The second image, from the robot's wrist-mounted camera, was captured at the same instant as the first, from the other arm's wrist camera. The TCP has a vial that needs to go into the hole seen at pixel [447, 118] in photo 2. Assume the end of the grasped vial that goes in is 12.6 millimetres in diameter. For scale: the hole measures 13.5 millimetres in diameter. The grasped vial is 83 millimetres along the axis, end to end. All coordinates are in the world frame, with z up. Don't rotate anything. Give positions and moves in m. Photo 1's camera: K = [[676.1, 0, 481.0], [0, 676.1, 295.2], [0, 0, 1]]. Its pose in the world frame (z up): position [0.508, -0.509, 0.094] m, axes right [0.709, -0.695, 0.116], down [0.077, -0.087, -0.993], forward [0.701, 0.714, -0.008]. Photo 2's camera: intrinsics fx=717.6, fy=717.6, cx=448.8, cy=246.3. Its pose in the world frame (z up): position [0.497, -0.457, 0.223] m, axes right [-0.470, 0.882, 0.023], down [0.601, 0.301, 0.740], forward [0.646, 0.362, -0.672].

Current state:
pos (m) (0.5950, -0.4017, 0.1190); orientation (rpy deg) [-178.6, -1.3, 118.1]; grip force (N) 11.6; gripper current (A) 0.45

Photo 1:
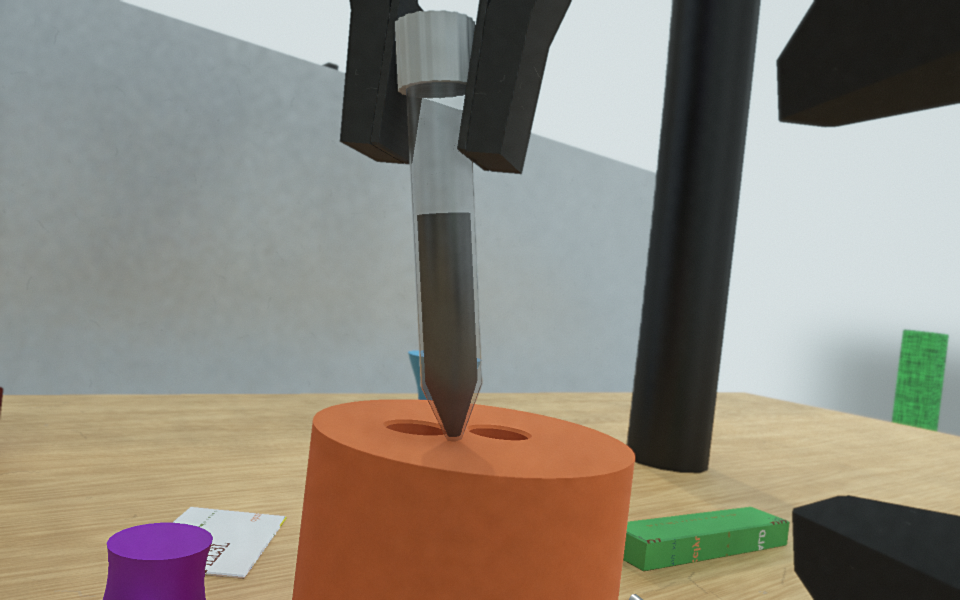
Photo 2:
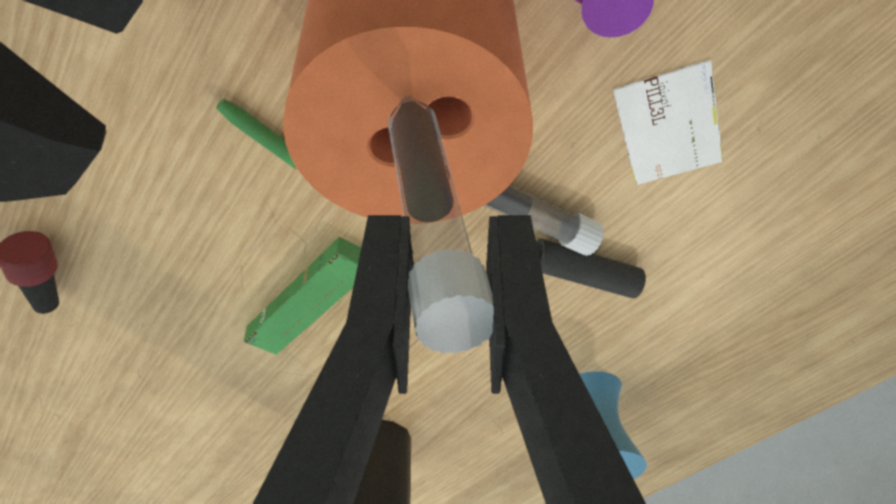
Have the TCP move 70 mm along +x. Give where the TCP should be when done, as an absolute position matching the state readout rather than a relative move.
(0.6650, -0.4017, 0.1190)
